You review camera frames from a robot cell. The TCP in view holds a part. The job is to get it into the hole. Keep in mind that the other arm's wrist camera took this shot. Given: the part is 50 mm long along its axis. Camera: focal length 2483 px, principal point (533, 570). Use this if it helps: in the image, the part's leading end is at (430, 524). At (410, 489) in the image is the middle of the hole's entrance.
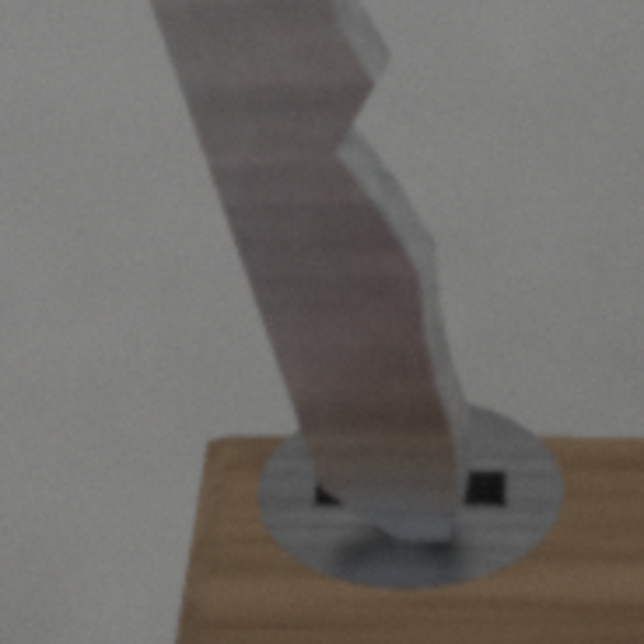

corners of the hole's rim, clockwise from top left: (317, 471), (505, 471), (504, 507), (313, 506)
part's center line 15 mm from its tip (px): (346, 259)
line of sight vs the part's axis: 51 degrees
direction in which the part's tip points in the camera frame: [0.21, 0.73, 0.65]
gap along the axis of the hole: 0 mm
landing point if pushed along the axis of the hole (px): (430, 532)

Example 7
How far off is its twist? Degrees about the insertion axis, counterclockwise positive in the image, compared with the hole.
-16

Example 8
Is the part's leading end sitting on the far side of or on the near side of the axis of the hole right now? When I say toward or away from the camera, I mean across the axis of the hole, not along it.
near side

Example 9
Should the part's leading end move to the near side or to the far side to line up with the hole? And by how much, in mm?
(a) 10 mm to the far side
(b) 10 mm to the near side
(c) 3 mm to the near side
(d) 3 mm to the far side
d
